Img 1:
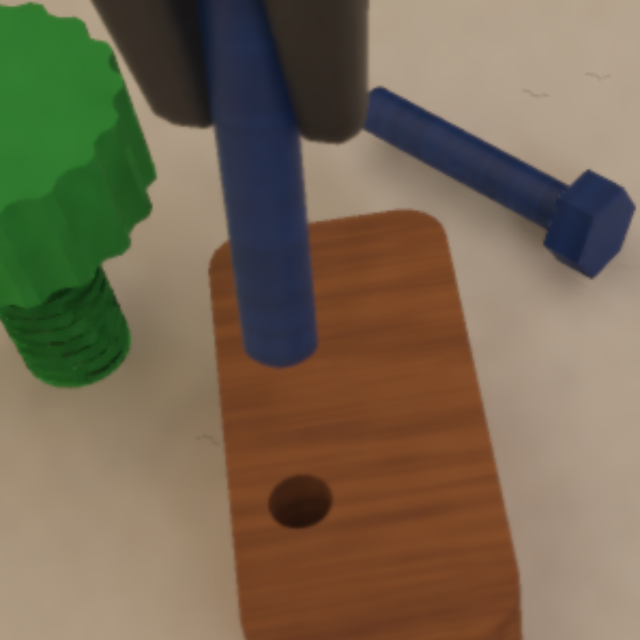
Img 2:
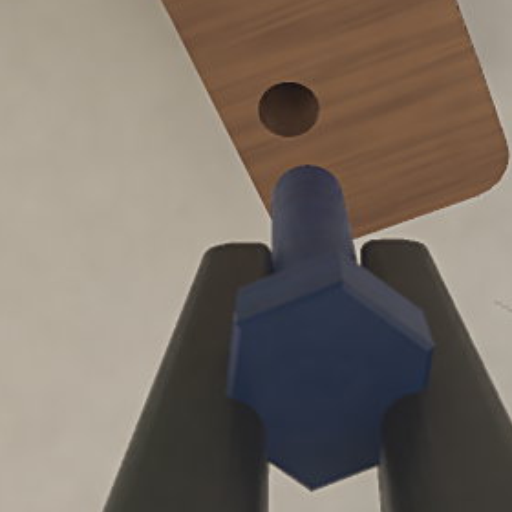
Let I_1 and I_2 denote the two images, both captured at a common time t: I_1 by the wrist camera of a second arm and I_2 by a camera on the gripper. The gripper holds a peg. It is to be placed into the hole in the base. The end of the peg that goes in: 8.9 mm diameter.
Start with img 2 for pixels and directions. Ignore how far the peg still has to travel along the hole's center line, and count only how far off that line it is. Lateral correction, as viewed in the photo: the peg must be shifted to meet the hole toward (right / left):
Left
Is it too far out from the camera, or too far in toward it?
Too far in toward the camera, 3 mm.
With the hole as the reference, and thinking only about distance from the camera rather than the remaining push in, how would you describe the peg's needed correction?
Further from the camera
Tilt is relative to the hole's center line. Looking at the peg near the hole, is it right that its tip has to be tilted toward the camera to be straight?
Yes
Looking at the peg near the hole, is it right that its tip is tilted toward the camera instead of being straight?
No
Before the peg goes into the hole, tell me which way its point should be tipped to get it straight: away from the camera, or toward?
Toward
